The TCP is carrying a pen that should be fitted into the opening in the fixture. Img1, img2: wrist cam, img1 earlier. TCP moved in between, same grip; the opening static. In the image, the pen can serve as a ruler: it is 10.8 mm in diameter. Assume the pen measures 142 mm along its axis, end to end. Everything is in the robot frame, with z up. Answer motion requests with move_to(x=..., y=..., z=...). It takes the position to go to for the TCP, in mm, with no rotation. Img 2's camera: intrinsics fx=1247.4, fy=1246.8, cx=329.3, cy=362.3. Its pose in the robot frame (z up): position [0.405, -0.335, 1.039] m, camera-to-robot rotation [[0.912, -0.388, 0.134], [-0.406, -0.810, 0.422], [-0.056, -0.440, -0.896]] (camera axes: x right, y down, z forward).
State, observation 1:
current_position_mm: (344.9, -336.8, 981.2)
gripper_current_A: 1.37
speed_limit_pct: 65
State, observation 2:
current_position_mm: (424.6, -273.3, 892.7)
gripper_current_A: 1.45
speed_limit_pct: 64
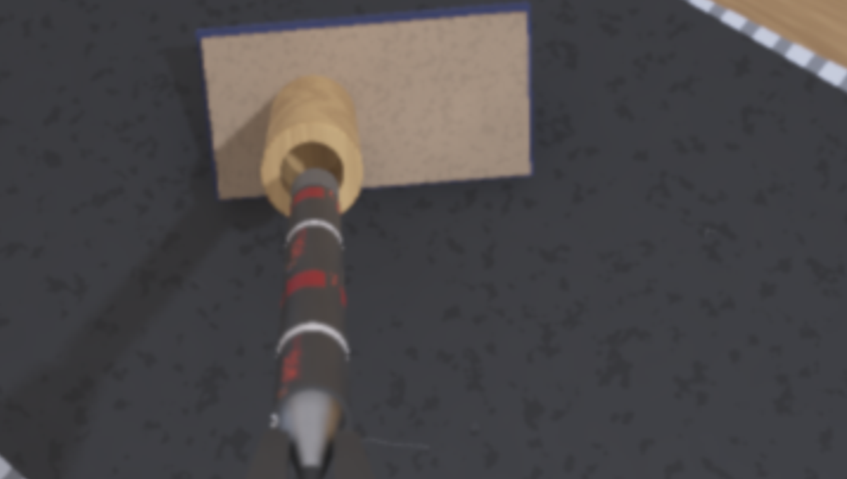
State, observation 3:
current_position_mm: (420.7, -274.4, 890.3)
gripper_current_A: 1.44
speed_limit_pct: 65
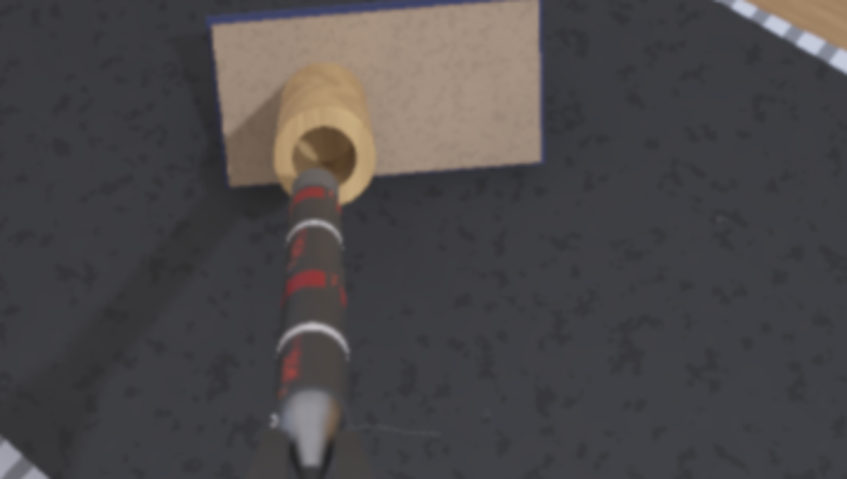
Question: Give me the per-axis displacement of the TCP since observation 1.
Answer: (75.8, 62.4, -90.9)
